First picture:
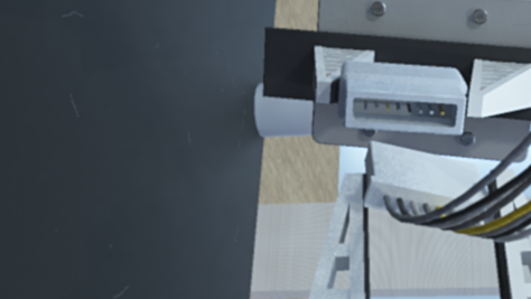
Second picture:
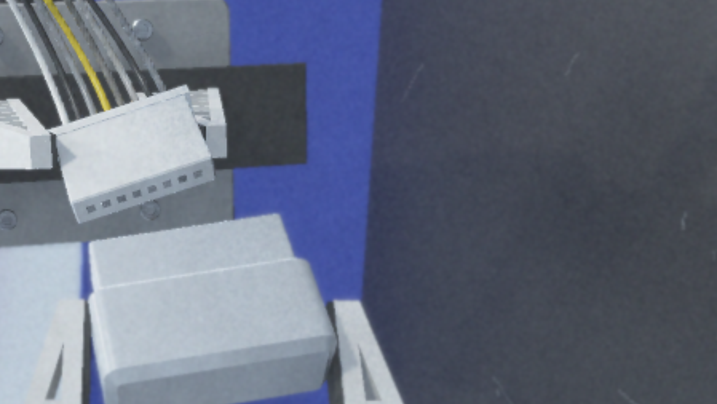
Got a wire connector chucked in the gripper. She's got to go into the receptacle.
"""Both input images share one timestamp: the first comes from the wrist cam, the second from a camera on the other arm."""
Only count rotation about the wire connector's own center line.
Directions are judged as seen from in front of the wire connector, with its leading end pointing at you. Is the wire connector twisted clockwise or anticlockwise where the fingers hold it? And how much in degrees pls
anticlockwise, 16.5°

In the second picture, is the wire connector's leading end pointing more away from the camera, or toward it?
toward
